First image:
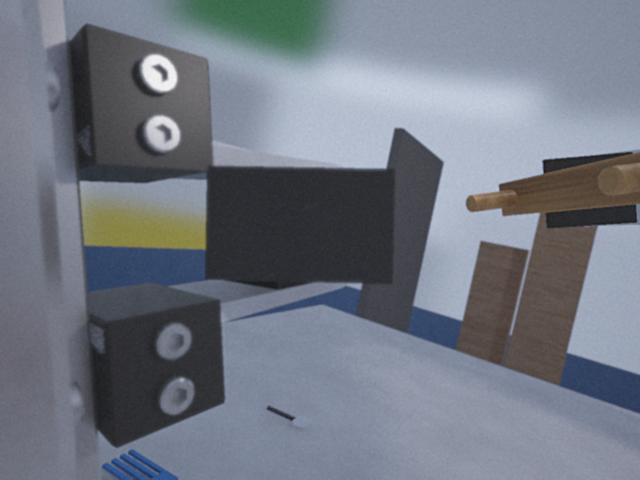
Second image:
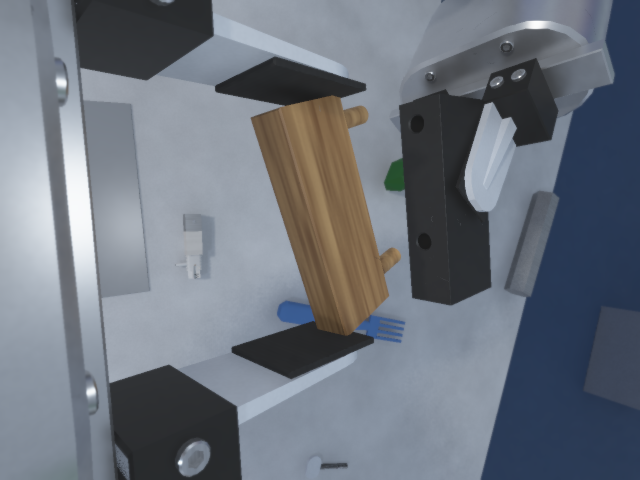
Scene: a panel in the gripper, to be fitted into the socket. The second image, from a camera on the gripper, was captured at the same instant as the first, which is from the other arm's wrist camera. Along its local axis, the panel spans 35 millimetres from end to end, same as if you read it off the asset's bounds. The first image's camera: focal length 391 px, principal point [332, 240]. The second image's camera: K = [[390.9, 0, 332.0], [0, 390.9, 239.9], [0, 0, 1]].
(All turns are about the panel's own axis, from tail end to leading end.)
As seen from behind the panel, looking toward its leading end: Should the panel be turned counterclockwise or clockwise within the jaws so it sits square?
clockwise
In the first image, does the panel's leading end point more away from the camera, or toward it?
toward
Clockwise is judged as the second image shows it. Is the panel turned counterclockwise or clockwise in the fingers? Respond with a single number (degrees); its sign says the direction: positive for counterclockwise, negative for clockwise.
2
